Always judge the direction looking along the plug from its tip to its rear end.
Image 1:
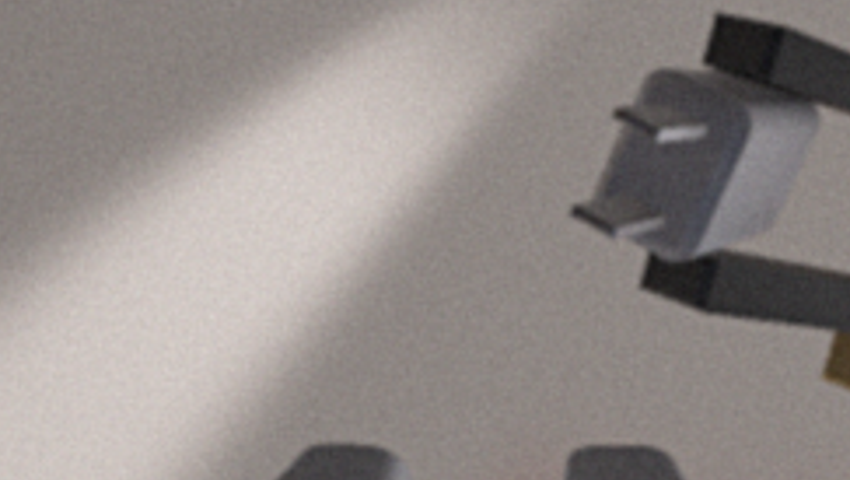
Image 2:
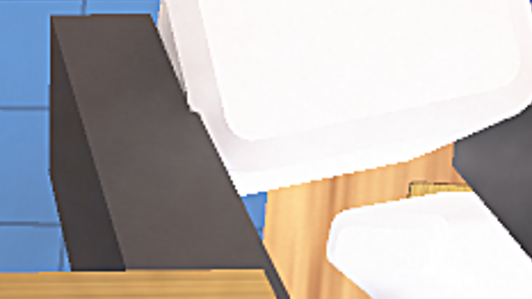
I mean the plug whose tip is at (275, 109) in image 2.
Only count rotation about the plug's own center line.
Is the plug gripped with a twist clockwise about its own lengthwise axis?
yes
